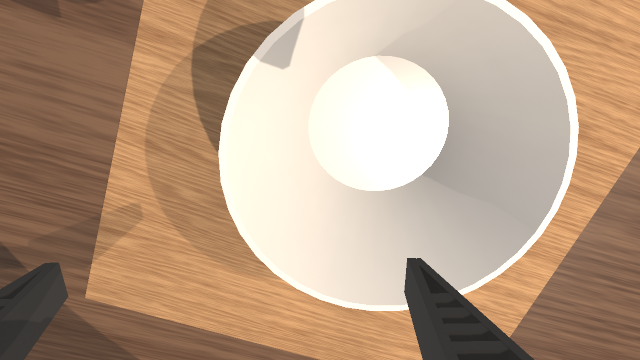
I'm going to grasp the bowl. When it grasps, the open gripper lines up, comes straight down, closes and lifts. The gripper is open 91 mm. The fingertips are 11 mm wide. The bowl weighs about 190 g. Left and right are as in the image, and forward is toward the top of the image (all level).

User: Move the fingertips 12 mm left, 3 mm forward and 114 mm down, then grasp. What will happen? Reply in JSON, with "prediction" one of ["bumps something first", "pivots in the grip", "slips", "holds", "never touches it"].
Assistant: {"prediction": "pivots in the grip"}

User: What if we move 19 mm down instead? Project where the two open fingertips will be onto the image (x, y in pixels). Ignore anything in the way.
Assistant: [94, 242] and [393, 238]
